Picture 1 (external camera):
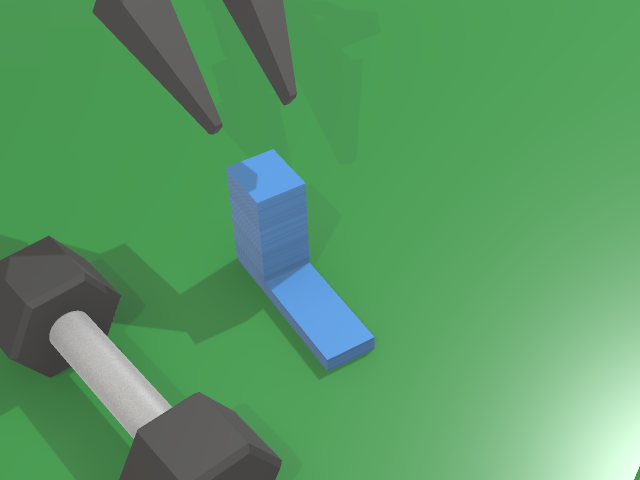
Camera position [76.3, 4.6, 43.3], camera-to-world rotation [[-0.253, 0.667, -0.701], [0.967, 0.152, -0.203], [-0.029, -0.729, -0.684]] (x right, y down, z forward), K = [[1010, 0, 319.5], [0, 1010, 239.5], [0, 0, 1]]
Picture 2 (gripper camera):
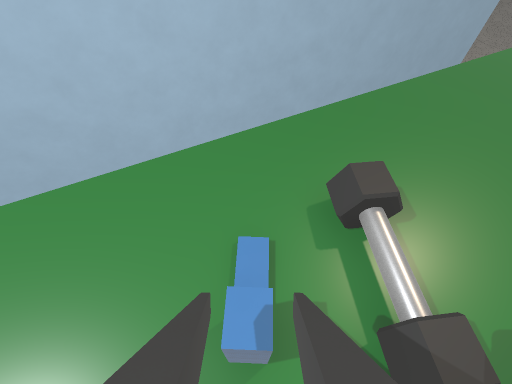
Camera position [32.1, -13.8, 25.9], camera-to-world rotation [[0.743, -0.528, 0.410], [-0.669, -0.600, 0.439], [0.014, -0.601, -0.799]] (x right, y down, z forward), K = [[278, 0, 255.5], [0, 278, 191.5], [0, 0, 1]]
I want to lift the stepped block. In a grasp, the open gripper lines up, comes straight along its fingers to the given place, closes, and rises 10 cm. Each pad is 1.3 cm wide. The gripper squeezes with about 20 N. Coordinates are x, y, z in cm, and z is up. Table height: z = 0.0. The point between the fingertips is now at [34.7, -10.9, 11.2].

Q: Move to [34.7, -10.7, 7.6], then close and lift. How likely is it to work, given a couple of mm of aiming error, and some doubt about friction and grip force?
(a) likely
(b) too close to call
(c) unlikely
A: b

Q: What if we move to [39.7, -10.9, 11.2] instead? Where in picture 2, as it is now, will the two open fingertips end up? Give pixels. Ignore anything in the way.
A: [280, 243] and [352, 243]

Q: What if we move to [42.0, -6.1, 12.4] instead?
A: [254, 165] and [318, 166]
